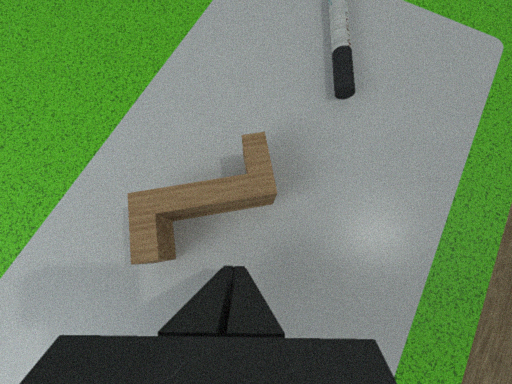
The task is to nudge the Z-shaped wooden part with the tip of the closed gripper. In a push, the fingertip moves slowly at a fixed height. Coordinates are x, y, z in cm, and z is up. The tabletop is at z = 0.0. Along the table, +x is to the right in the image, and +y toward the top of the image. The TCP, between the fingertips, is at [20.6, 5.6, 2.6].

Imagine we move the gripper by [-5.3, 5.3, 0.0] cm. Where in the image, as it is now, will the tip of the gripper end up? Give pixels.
[154, 191]

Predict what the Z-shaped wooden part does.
It slides, and turns clockwise by about 25° (seen from above).

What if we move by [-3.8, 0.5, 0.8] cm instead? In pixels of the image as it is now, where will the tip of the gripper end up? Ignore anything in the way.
[166, 269]

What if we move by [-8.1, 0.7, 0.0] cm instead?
[98, 266]
